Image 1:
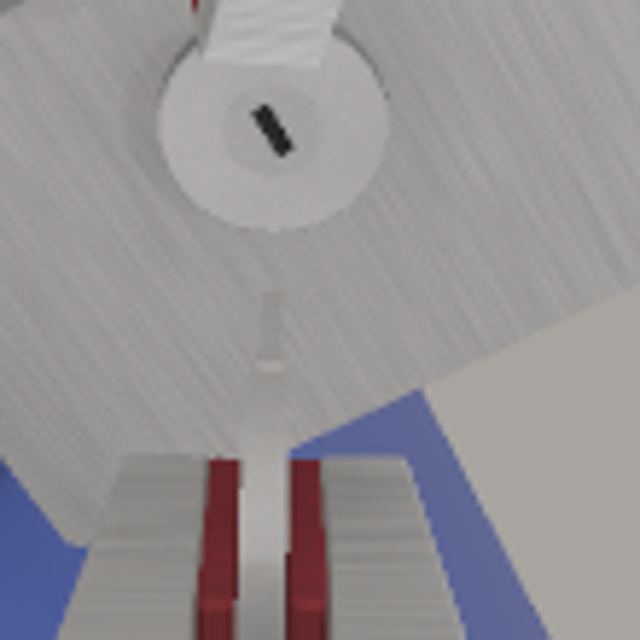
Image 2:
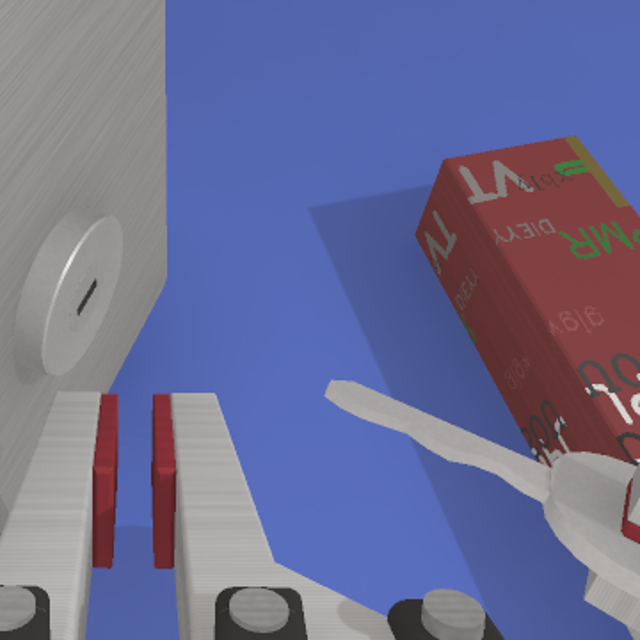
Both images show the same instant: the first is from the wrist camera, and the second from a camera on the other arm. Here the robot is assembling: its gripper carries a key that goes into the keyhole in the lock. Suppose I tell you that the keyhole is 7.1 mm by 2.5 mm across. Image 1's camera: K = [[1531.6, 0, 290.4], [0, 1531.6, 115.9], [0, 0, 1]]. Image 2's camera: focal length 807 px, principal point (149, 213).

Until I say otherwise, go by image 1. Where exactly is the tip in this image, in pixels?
(273, 299)

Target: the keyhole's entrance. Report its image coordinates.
(273, 130)

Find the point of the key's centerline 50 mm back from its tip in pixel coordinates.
(262, 607)

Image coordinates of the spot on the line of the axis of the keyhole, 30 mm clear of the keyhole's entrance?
(272, 243)

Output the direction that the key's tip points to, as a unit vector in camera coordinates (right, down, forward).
[0.00, -0.30, 0.95]

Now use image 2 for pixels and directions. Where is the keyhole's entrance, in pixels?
(87, 297)

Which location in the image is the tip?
(327, 387)

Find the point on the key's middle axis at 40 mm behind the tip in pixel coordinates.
(604, 511)

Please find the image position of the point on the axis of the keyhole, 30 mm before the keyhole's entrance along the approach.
(254, 360)

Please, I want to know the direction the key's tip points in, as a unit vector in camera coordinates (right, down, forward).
[-0.87, -0.35, 0.35]

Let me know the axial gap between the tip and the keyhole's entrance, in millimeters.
42.0 mm

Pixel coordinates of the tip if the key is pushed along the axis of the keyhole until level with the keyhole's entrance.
(87, 296)

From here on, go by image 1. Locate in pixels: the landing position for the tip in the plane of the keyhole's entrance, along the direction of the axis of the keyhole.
(274, 130)

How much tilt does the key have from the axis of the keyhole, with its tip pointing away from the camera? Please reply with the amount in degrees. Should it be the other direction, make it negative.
5

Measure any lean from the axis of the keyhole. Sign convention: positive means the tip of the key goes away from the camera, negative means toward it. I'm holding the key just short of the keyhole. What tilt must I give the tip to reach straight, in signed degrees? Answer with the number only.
-5

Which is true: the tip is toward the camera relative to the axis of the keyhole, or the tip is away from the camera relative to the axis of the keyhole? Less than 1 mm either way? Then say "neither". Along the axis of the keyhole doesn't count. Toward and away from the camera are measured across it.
neither

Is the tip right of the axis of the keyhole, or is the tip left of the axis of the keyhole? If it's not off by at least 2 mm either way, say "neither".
neither

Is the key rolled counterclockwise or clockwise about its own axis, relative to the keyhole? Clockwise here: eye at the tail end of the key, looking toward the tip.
clockwise

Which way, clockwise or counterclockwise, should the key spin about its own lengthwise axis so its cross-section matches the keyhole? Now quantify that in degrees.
counterclockwise, 30°
